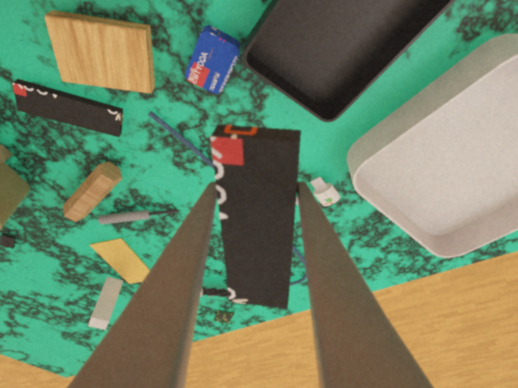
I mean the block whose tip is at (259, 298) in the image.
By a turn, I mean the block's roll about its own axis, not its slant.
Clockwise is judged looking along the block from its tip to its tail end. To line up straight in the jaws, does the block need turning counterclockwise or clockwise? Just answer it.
Clockwise

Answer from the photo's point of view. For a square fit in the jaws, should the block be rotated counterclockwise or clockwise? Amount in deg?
8 deg counterclockwise

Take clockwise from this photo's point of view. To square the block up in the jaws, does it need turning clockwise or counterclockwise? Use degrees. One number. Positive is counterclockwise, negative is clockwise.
8

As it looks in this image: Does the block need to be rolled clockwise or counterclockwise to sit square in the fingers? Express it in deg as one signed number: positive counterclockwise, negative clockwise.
8

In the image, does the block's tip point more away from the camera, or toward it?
Away
